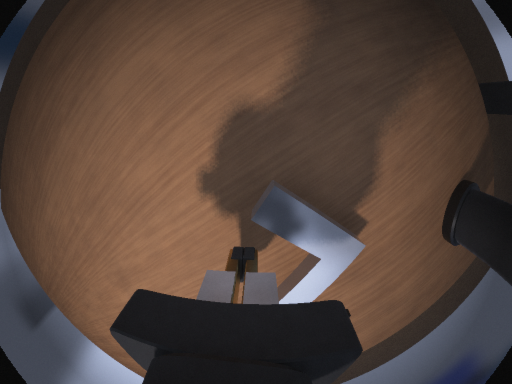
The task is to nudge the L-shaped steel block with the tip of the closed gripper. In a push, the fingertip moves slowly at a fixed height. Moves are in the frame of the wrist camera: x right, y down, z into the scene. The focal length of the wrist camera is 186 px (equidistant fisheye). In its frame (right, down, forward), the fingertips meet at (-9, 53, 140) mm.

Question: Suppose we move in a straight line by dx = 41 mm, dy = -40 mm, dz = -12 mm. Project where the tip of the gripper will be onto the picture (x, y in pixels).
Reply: (301, 211)

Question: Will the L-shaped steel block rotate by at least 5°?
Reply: Yes.

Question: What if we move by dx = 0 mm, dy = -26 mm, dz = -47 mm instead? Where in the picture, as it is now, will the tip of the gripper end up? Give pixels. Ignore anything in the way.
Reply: (238, 244)

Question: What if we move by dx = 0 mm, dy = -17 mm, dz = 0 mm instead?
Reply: (244, 239)

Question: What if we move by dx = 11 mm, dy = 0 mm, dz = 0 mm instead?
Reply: (258, 259)

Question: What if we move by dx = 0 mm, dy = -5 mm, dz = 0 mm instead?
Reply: (244, 253)

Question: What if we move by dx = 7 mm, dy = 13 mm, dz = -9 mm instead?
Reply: (252, 278)
